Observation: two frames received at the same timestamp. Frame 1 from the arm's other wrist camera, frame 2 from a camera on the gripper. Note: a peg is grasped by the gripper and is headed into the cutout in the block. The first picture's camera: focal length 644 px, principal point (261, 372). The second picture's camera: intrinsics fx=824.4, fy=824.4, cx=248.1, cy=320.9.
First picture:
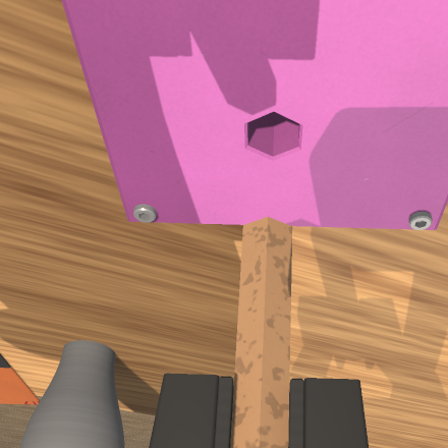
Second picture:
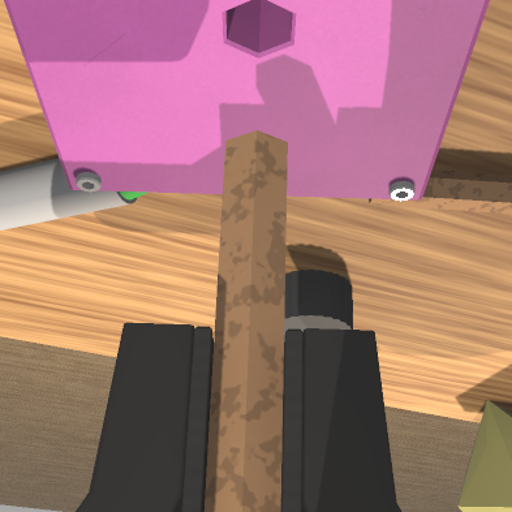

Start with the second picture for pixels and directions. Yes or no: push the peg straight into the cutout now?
Yes. It's lined up and straight, so slide it straight in.
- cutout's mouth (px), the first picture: (273, 137)
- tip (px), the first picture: (267, 234)
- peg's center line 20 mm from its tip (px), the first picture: (264, 324)
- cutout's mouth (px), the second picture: (258, 28)
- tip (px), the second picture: (256, 152)
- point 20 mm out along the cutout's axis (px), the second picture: (255, 125)
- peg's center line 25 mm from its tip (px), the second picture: (251, 296)
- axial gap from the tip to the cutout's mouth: 25 mm
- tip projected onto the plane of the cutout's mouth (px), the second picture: (261, 28)
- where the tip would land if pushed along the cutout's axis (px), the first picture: (271, 137)
